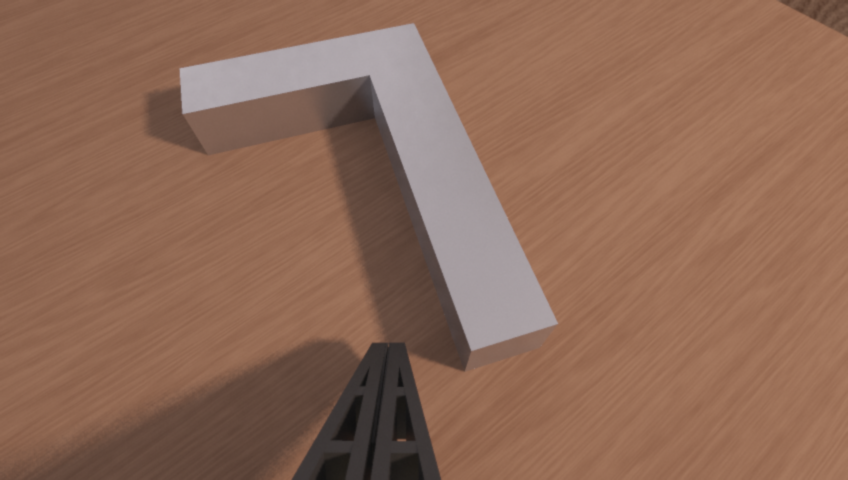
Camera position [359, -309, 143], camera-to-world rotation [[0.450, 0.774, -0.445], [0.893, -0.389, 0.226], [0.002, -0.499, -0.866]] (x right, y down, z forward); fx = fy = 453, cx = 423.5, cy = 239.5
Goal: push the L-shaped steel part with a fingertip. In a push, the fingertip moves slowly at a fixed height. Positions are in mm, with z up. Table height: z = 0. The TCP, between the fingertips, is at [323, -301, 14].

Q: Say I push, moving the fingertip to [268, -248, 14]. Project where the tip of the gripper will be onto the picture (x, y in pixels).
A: [458, 160]

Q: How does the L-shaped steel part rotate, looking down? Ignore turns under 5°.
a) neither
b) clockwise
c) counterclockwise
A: c

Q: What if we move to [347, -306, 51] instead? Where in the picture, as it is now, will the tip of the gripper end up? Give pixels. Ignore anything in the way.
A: [408, 430]

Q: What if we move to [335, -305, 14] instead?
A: [395, 404]
